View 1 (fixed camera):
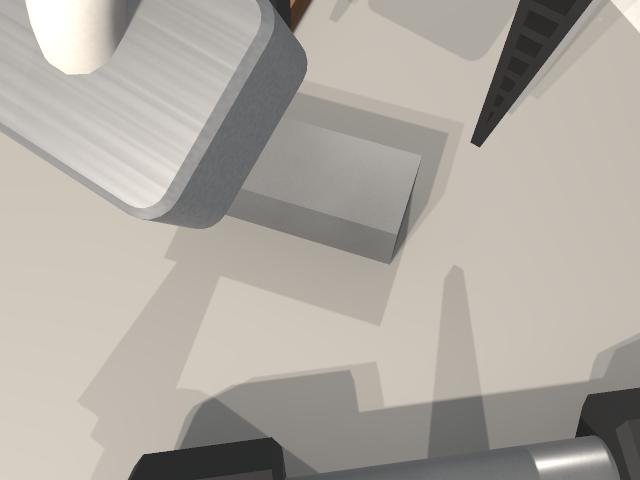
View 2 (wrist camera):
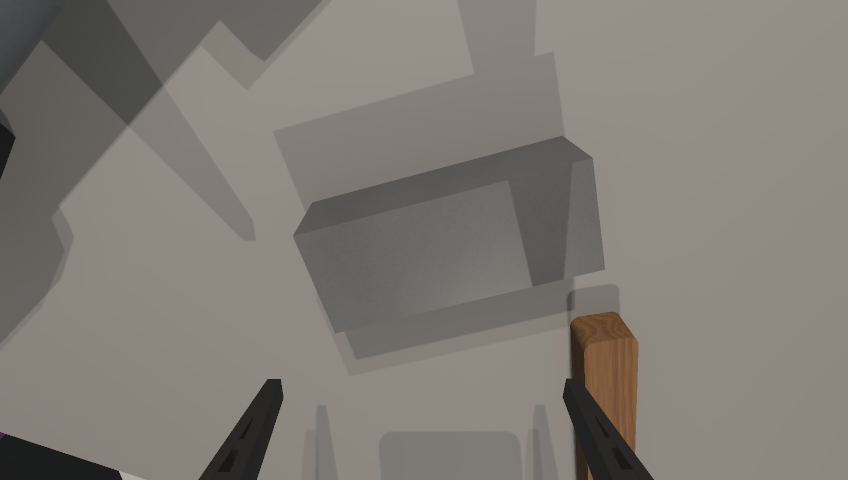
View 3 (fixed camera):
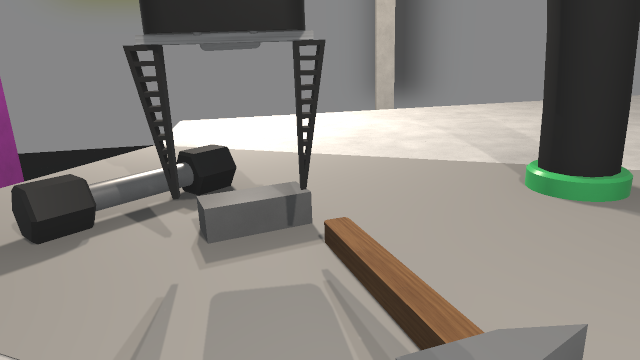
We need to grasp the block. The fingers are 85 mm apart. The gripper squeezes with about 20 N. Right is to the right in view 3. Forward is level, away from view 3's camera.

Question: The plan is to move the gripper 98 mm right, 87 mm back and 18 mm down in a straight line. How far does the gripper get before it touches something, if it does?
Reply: All the way
